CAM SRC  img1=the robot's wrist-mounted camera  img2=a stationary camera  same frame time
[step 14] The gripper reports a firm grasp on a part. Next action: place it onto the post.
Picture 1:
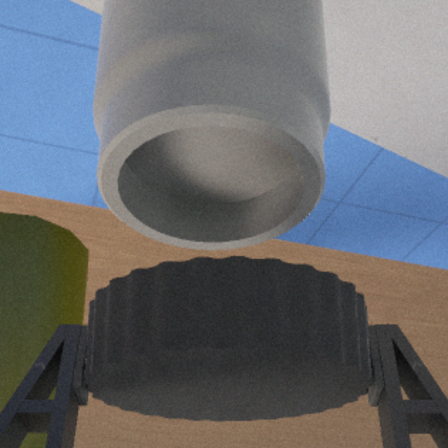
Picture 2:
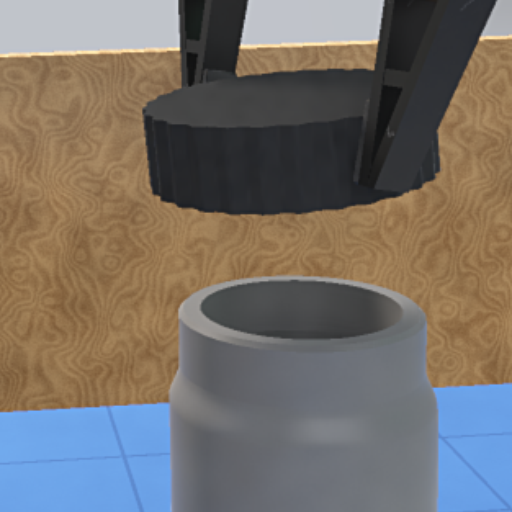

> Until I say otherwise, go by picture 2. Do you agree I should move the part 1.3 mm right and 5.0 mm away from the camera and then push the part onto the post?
No. Swing the part's tail end 4° right and 3° away from the camera, pivoting on its leading end. Then make that move, and slide it straight on.
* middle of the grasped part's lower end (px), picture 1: x=227, y=316
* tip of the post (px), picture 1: x=211, y=191
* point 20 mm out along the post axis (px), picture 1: x=210, y=272
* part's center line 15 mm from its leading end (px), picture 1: x=227, y=387
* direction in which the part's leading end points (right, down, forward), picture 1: [0.00, -0.95, 0.31]
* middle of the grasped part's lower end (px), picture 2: x=292, y=174
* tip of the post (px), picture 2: x=300, y=307
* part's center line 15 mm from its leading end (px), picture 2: x=285, y=99
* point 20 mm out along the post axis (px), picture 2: x=299, y=210
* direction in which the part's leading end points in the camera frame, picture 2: [0.11, 0.98, 0.15]
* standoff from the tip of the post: 28.2 mm
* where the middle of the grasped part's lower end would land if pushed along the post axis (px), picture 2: x=293, y=314
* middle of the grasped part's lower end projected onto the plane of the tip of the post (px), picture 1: x=227, y=202
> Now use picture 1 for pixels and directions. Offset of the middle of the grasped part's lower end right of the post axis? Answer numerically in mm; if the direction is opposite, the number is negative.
3.5
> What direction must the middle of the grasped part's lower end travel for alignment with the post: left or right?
left
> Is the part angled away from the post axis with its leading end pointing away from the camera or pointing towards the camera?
towards
